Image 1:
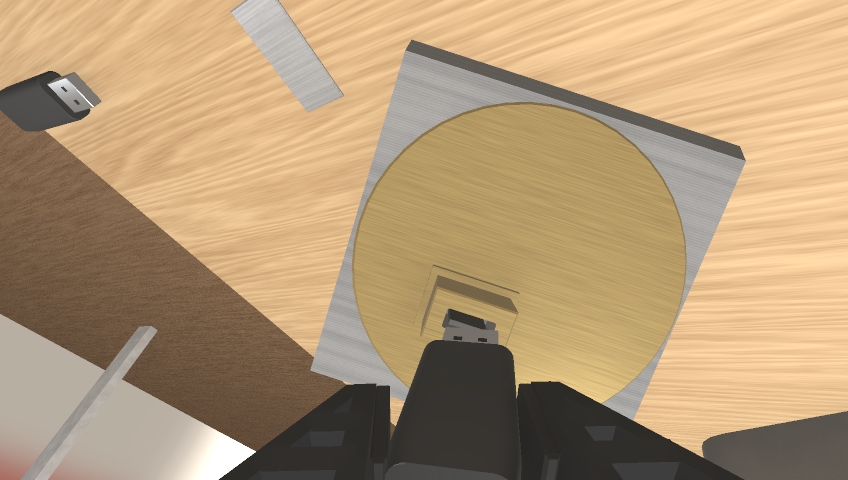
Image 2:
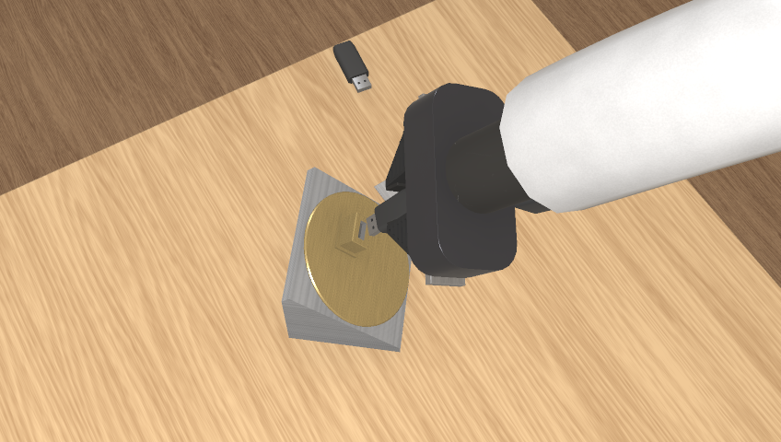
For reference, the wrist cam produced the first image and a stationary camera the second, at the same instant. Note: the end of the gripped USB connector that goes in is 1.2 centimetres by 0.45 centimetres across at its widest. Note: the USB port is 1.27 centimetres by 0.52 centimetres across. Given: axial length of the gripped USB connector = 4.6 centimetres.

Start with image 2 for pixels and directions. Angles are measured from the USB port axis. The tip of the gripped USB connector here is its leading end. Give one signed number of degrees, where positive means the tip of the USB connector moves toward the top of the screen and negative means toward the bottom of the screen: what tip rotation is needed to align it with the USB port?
8

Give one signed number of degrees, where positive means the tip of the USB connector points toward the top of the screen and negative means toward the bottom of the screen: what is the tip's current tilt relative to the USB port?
-8

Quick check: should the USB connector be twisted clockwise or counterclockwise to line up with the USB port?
clockwise
